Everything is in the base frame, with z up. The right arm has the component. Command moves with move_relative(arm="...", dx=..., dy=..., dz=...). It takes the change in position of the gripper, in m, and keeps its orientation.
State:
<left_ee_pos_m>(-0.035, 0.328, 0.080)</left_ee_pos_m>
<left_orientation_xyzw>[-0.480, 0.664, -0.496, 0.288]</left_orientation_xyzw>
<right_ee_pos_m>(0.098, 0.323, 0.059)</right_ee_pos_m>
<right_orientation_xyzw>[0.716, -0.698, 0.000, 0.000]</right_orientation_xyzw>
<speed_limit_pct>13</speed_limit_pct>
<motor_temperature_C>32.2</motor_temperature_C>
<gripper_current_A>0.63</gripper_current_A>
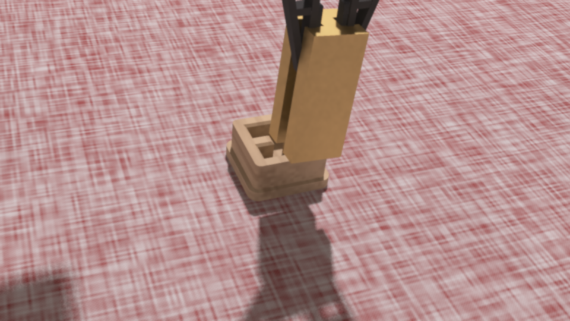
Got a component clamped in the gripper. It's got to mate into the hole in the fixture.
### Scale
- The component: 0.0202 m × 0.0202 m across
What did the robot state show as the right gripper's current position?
(0.098, 0.323, 0.059)

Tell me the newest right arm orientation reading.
[0.716, -0.698, 0.000, 0.000]

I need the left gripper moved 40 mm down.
move_relative(arm="left", dx=0.000, dy=0.000, dz=-0.040)
